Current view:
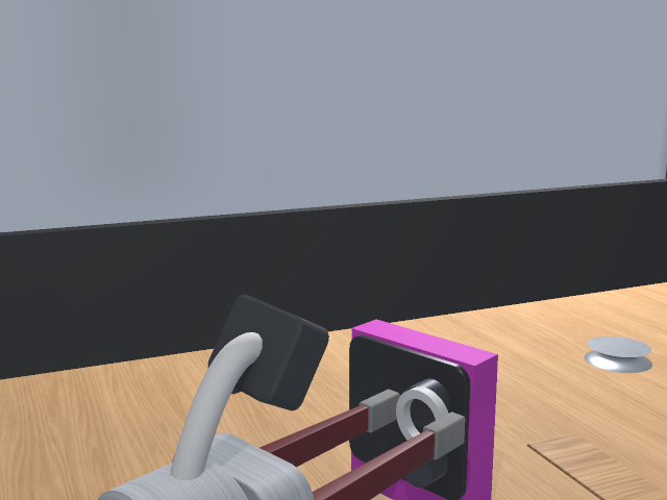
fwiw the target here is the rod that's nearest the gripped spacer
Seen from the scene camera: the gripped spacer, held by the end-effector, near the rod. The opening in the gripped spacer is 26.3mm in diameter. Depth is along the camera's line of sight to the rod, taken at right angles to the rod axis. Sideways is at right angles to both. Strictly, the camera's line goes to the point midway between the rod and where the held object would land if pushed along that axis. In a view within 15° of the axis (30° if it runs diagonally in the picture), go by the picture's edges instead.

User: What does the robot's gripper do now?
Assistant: Swing the gripped spacer's back end 2.2 degrees toward the bottom of the picture and 2.7 degrees nearer to the camera, pivoting on its leading end. Shift the gripped spacer 7.8 mm toward the top of the picture and 10.5 mm further from the camera. Then guide it straight on.
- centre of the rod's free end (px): [416, 407]
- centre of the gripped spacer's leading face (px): [426, 416]
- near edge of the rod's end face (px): [430, 399]
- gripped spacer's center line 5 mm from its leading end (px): [421, 419]
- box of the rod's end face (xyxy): [400, 386, 433, 427]
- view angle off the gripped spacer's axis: 46.1 degrees
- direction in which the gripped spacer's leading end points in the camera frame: [0.73, -0.16, 0.66]
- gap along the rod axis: 7.4 mm
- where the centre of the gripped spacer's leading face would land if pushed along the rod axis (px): [434, 413]
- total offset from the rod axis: 13.1 mm
